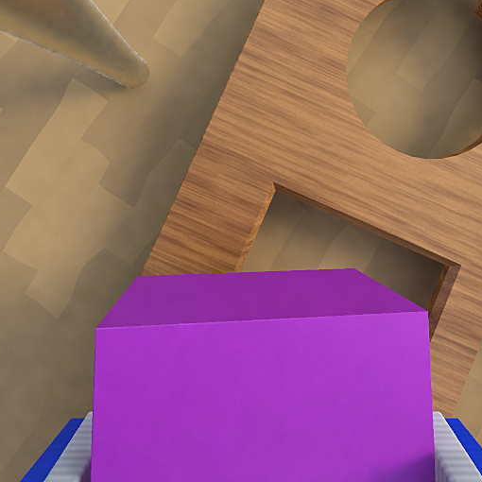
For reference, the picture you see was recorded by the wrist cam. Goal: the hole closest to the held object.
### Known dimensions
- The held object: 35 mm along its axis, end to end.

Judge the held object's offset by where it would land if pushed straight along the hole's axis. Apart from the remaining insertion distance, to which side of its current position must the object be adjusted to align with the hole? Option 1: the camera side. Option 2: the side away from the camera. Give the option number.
1

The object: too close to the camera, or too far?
Too far

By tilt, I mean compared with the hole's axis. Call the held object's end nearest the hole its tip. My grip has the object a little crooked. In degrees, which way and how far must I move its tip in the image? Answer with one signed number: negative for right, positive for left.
-6°

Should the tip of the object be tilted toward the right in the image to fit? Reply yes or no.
yes

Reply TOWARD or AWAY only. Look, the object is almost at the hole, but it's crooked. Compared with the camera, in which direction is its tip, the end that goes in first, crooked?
AWAY

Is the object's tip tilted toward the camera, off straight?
No.

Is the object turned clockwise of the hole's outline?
No.

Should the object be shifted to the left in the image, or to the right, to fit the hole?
It should be shifted to the right.
